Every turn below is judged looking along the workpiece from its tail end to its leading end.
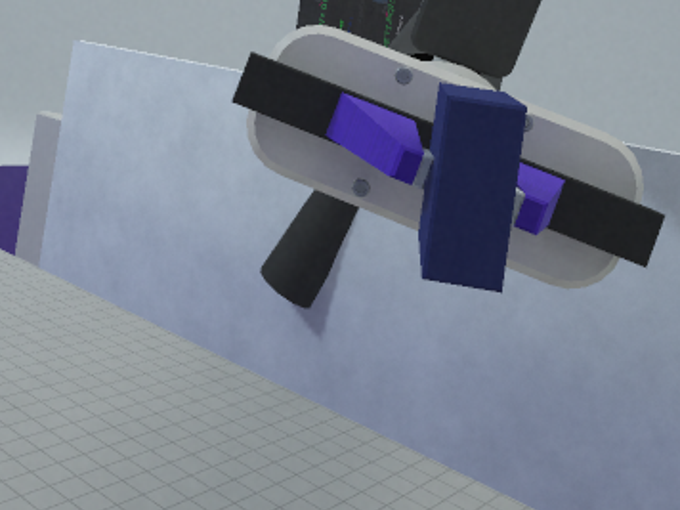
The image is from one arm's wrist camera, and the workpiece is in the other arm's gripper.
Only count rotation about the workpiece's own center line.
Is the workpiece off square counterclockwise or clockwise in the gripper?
clockwise

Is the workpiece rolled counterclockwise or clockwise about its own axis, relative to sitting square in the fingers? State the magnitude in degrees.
13° clockwise
